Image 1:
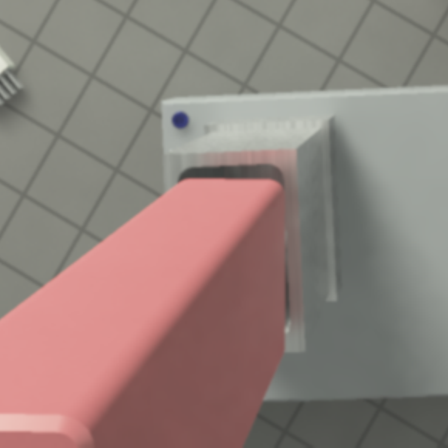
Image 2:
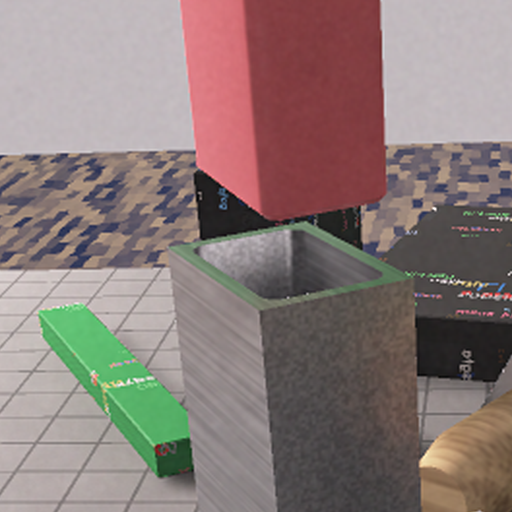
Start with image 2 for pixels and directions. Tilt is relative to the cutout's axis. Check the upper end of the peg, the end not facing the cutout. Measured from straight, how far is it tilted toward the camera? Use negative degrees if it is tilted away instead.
3°

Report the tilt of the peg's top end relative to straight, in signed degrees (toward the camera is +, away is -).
+3°

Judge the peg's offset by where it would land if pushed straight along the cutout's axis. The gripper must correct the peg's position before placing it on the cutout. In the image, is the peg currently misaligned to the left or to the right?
To the right
